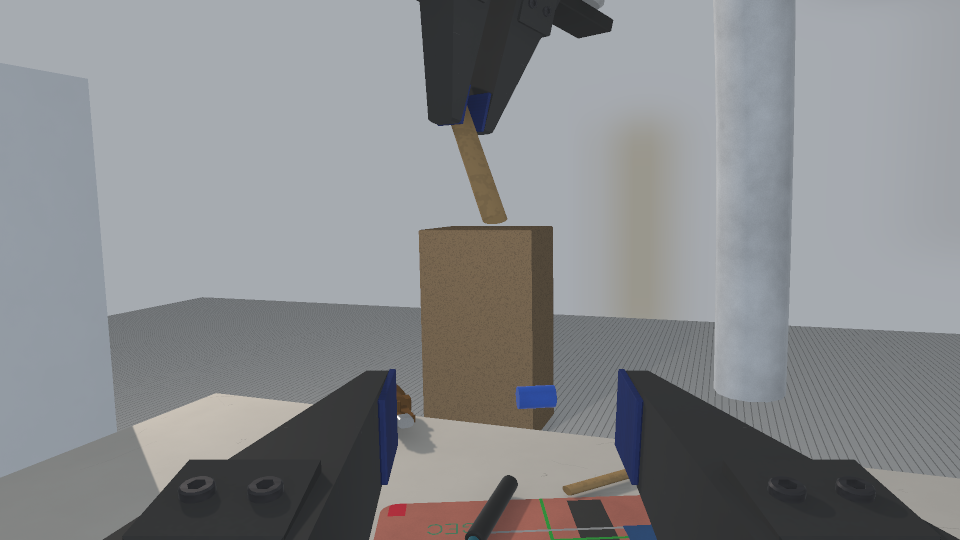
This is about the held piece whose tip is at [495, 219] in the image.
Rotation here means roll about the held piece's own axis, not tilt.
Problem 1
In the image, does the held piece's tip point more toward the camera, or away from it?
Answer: toward
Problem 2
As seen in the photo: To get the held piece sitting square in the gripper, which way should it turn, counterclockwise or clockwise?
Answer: clockwise
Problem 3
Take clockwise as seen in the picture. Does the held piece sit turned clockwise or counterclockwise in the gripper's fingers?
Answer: counterclockwise
